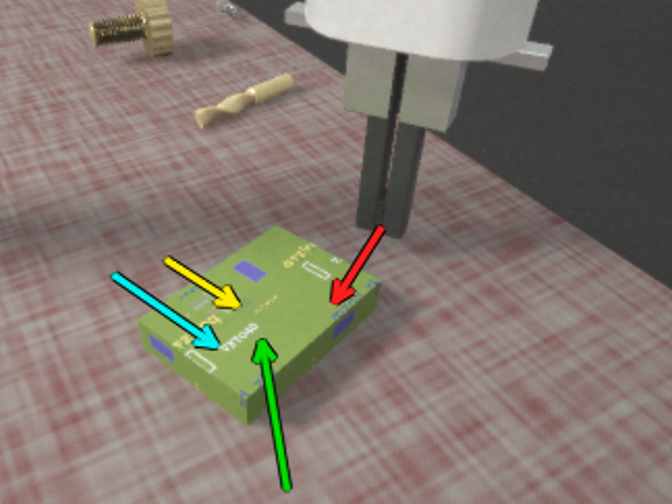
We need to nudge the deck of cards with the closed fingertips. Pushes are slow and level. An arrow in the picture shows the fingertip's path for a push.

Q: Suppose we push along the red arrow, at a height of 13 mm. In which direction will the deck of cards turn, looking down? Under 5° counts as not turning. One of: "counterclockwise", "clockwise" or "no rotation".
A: clockwise
